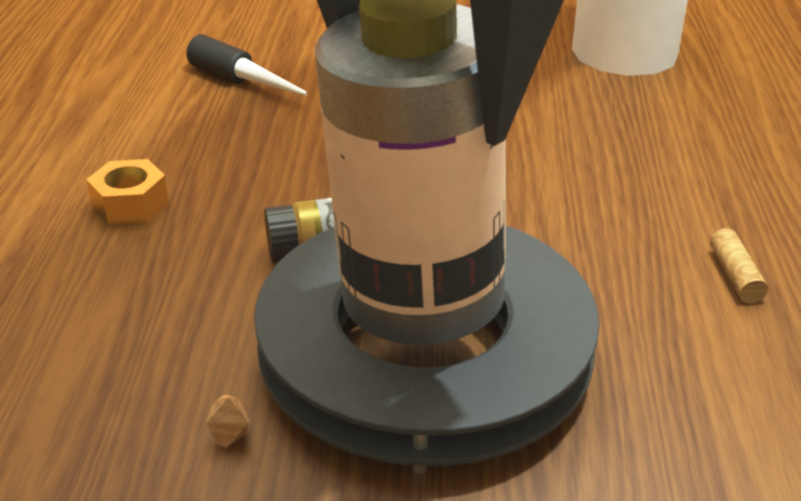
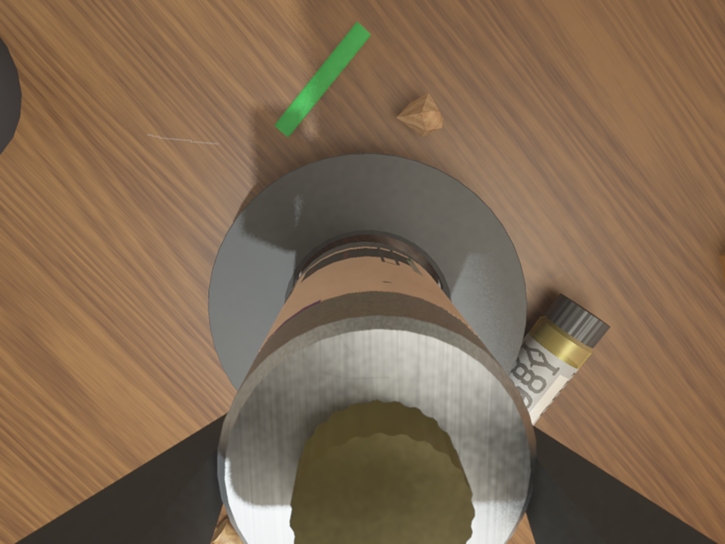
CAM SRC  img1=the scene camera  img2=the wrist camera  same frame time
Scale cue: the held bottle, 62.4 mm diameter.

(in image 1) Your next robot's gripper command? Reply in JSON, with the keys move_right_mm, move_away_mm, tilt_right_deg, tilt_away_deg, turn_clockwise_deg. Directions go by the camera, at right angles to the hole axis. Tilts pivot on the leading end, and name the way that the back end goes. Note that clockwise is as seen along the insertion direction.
{"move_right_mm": -0.3, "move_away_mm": 1.2, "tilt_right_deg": 4, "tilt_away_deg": 0, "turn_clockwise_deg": 0}
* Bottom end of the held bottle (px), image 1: (424, 295)
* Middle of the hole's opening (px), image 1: (422, 307)
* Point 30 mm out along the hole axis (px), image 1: (424, 245)
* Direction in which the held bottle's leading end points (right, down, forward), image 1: [0.06, 0.80, 0.60]
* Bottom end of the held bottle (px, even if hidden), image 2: (365, 317)
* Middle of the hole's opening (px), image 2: (367, 313)
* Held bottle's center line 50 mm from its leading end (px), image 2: (369, 363)
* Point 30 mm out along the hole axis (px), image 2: (366, 340)
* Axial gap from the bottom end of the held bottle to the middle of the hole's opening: 7.1 mm
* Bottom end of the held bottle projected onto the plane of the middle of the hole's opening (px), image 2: (365, 311)
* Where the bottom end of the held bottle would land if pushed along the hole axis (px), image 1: (423, 309)
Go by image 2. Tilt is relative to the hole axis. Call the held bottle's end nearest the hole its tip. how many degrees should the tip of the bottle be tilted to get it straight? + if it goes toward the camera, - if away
+3°
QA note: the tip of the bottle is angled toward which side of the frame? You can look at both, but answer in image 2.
Left
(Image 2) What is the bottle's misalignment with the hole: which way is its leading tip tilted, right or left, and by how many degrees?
Left, 2 degrees
